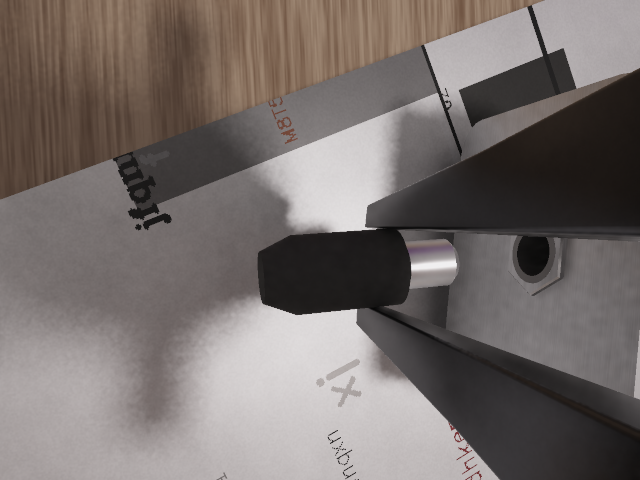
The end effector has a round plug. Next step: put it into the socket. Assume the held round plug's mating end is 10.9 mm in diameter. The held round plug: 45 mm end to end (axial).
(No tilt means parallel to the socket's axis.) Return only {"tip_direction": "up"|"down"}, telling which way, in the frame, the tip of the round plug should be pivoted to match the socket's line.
{"tip_direction": "down"}
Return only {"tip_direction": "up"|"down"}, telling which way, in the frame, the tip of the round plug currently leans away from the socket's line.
{"tip_direction": "up"}
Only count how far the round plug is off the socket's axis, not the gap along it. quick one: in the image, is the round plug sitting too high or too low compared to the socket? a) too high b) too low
b
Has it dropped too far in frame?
Yes
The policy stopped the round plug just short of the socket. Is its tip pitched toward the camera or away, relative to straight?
Its tip is pitched toward the camera.
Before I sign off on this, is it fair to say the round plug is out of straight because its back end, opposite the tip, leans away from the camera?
Yes
